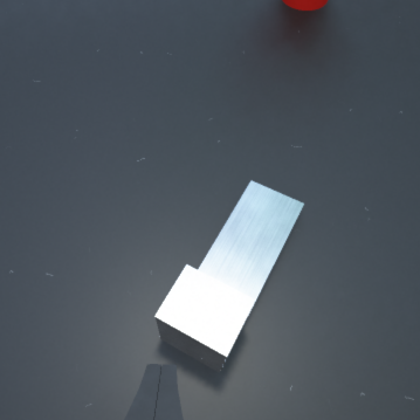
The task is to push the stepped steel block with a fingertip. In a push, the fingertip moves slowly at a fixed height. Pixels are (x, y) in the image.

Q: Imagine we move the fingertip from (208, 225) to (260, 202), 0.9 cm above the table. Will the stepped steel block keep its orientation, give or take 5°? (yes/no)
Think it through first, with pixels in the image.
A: In the image, it goes mostly right.
The center of mass is at (223, 288). Projected to the push's height, it's at (222, 293).
The push's line passes above the center of mass.
Pushing right, above the center of mass, turns it clockwise.
Answer: no
